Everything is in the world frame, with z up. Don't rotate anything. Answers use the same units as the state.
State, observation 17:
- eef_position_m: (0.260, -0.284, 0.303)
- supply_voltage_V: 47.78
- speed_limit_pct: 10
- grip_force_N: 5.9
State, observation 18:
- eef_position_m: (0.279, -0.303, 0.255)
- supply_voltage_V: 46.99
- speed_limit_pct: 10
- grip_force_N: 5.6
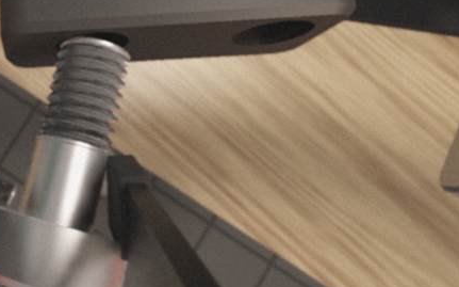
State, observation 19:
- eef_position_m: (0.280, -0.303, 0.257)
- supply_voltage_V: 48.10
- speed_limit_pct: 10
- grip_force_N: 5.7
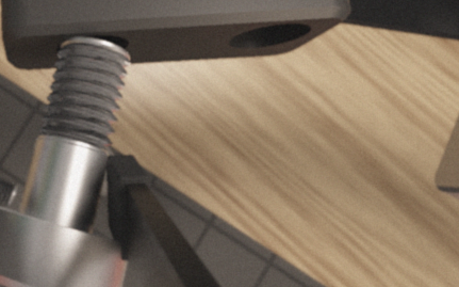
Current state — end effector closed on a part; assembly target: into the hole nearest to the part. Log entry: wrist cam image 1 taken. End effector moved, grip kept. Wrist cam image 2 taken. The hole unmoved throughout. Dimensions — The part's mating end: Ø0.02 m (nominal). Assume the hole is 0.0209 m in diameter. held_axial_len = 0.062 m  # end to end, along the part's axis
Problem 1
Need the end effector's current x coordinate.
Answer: 0.280 m

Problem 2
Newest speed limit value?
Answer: 10%

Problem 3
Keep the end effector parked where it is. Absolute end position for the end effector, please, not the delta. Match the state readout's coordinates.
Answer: (0.280, -0.303, 0.257)
